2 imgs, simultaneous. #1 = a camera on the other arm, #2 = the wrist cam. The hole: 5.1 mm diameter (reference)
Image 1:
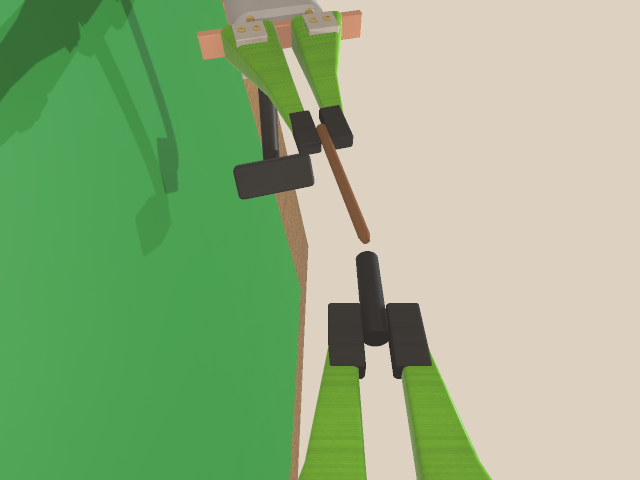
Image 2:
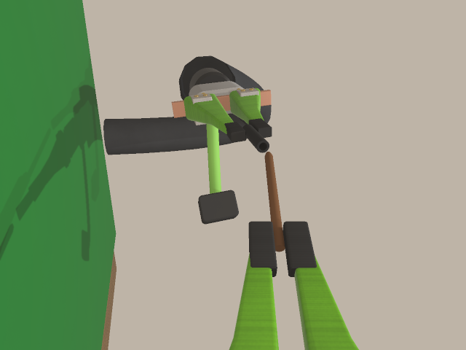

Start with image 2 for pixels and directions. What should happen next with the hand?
Tilt the held pin's rear end 14 degrees right and 15 degrees up in the image, pivoting on its tip. Move the held pin 0.0005 m left and 0.0013 m up in the image. Then slide it straight in.
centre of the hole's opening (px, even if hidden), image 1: [366, 259]
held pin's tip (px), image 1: [366, 241]
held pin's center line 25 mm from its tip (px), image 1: [347, 192]
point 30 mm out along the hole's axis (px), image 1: [361, 209]
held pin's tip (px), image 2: [268, 153]
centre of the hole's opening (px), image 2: [263, 146]
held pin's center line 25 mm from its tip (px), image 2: [271, 182]
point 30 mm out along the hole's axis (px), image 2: [281, 166]
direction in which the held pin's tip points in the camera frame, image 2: [0.01, -0.66, 0.75]
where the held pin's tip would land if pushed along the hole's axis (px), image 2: [263, 148]
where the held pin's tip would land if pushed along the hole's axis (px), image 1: [368, 256]
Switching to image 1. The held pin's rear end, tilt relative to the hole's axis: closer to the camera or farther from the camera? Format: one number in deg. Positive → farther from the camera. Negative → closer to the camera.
-17
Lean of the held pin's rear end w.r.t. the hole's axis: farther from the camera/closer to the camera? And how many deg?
17 degrees closer
